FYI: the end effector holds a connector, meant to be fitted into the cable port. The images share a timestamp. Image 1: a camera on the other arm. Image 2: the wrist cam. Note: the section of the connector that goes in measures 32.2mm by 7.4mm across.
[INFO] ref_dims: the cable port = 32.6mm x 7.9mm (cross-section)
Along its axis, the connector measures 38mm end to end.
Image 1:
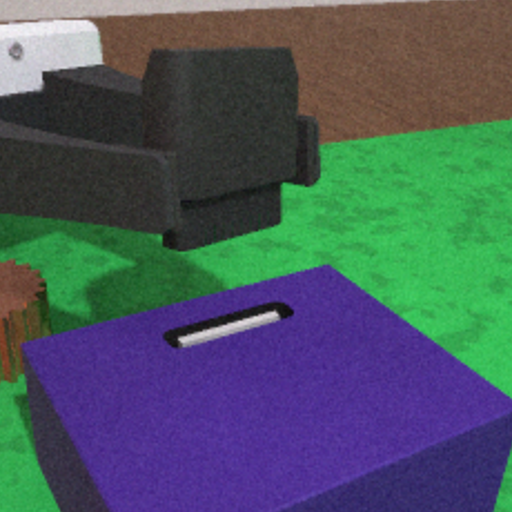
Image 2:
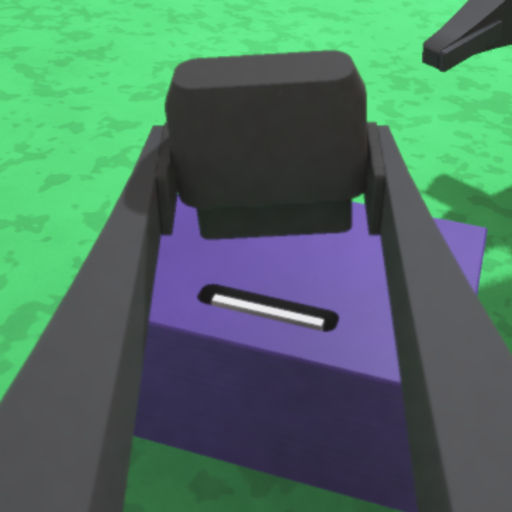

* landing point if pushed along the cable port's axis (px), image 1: [223, 322]

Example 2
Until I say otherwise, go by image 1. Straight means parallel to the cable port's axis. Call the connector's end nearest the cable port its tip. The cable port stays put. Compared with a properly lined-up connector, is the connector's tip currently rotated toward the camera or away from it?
The tip is rotated 10.4° toward the camera.
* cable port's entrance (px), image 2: [267, 306]

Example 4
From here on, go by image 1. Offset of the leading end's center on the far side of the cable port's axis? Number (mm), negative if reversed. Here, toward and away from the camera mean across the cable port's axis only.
+0.5
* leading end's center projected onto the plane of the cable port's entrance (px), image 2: [270, 311]
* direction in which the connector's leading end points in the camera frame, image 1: [-0.01, 0.94, 0.34]
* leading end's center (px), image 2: [275, 225]
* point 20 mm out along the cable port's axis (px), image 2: [271, 232]

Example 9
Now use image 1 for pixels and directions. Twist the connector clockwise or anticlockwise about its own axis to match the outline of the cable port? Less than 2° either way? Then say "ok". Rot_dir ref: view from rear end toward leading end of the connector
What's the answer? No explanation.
clockwise

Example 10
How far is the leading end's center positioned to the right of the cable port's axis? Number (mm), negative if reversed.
-1.6

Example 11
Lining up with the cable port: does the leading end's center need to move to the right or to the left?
right
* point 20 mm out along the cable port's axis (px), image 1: [232, 246]
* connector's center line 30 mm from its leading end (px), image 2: [266, 106]
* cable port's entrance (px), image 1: [230, 323]
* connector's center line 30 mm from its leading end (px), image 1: [224, 91]
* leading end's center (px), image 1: [225, 234]
